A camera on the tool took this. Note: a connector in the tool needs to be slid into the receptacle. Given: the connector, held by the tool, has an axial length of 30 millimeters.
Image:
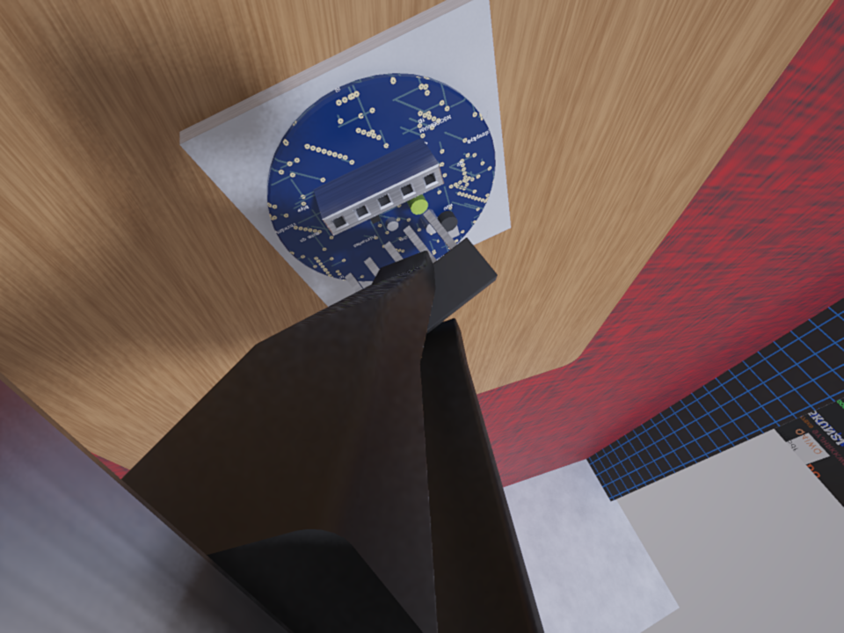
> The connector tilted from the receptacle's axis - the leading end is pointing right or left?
Left
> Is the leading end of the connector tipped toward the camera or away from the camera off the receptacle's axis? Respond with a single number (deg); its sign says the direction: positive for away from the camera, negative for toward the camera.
-26
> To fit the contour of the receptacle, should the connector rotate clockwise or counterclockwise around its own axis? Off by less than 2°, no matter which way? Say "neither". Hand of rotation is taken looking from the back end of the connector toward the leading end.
Clockwise
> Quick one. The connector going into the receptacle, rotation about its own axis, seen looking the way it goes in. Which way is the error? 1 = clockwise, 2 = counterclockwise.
2
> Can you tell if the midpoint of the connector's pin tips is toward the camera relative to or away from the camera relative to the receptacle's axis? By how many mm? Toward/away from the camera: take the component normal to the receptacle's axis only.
8 mm away
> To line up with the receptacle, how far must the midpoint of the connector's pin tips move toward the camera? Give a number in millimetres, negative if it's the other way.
+8
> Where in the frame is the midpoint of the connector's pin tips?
(387, 244)
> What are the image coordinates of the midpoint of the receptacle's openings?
(384, 201)
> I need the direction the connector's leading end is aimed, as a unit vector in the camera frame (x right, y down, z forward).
[-0.60, -0.79, 0.13]
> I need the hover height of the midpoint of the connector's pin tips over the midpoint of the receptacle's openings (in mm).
10
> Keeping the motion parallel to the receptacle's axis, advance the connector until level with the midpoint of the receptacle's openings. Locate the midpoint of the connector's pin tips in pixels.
(379, 225)
